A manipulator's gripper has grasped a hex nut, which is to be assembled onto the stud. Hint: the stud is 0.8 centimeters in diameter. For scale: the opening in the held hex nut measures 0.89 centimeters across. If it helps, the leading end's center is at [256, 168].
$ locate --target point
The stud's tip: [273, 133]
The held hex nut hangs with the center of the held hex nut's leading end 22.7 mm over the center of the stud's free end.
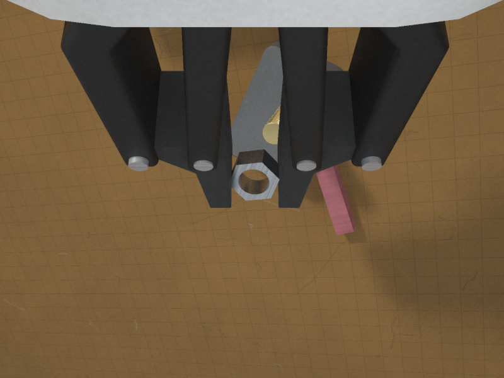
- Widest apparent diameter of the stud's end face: 23 px
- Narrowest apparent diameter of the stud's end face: 21 px
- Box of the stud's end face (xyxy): [262, 122, 284, 144]
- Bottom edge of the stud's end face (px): [273, 144]
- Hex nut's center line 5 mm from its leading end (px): [254, 178]
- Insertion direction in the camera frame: [0.26, -0.42, 0.87]
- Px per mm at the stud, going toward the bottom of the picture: 2.9
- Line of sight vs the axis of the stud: 23°
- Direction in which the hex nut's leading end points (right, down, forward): [0.11, -0.62, 0.78]
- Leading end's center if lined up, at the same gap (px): [255, 159]
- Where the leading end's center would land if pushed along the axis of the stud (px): [273, 142]
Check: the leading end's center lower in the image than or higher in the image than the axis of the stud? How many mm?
Lower, 2.8 mm
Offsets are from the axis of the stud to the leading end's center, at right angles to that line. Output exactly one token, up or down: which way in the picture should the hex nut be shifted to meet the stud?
up
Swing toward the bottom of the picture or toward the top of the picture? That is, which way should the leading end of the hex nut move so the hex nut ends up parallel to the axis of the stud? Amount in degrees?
Down, 13°
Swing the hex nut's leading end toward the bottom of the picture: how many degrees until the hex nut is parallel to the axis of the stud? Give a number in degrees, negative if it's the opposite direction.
13
